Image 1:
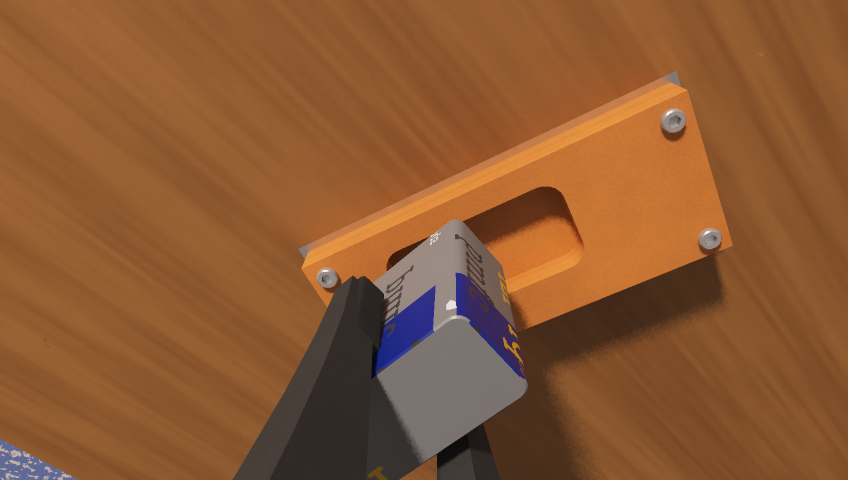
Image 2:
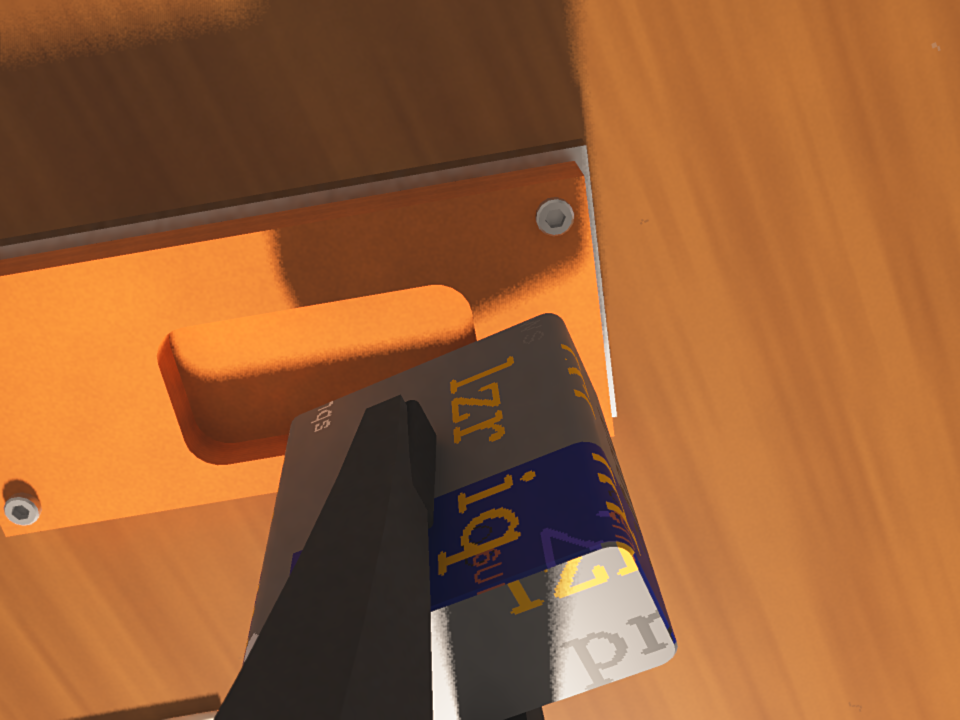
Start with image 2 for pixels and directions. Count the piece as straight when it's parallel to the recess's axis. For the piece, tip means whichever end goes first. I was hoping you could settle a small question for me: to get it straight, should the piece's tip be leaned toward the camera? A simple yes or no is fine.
No
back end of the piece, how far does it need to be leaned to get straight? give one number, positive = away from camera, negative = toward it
-5.4°
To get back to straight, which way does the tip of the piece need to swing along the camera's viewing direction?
Away from the camera
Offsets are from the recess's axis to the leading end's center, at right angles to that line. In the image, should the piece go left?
Yes
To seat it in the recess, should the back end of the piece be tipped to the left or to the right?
left
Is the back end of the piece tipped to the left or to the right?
right
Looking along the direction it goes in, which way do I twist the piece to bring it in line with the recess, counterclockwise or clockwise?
Twist it 14.8° clockwise.
